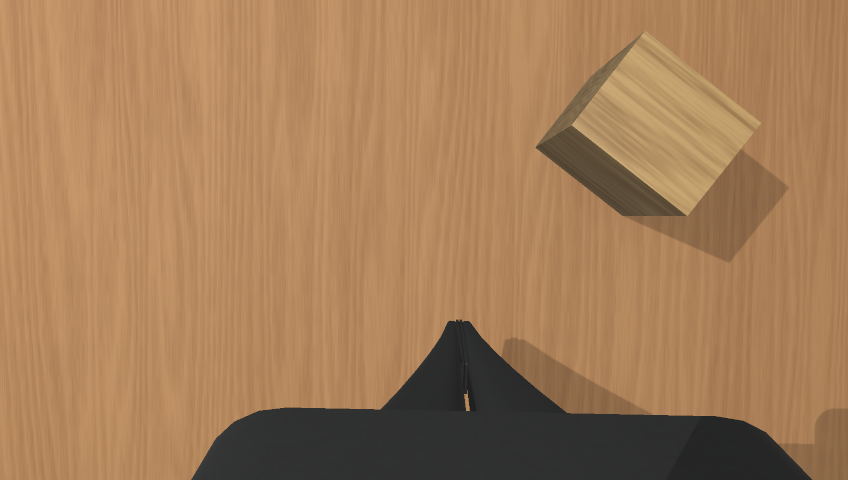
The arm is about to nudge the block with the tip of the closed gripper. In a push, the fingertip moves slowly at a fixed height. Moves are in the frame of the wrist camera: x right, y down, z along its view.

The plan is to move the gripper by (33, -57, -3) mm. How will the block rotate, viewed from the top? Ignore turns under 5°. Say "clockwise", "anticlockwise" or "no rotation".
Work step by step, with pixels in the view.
The push goes from (458, 332) to (578, 127).
In the view, it goes mostly up.
The center of mass is at (632, 137). Projected to the push's height, it's at (641, 133).
The push's line passes left of the center of mass.
Pushing up, left of the center of mass, turns it clockwise.
Answer: clockwise

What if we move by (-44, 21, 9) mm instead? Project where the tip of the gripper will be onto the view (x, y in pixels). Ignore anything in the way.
(307, 397)

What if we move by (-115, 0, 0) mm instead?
(44, 332)

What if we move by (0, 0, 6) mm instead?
(457, 329)
